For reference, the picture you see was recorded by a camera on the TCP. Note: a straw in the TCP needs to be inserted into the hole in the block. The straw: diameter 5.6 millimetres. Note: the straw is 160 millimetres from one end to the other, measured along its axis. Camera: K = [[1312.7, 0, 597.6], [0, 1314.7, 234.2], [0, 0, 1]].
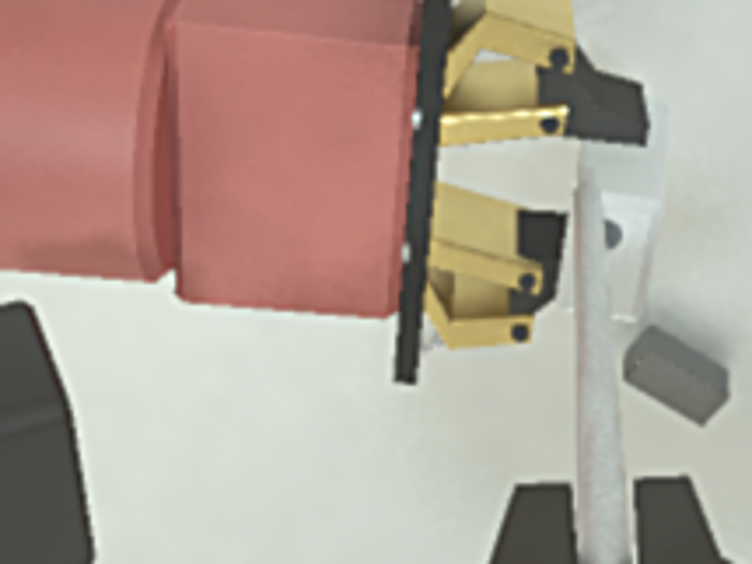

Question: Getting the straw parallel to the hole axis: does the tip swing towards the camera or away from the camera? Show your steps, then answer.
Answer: Tip at (587, 193)
50 mm back along its center line: (591, 284)
If it were straight, that would be at (565, 347)
The difference has a component of 60.8 px towards the camera
At about 5.14 px/mm, that's 60.8 / 5.14 = 11.8 mm
Its rear end leans asin(11.8 / 50) = 14° that way, so its tip points away from the camera
=> towards

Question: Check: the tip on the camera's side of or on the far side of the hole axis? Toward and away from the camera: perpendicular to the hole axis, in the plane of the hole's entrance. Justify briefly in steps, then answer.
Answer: Tip at (587, 193), hole at (604, 234)
Gap along the axis ≈ 9.0 mm
Pushed straight in, it lands at (590, 171)
Its miss has a component of 61.3 px towards the camera
Scale that way ≈ 4.27 px/mm
Offset = 61.3 / 4.27 = 14.4 mm
=> camera's side

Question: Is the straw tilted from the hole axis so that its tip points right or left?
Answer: left

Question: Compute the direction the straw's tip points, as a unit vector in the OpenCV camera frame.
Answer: [-0.02, -0.31, 0.95]

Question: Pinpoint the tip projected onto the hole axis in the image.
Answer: (601, 258)

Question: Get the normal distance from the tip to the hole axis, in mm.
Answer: 15.0
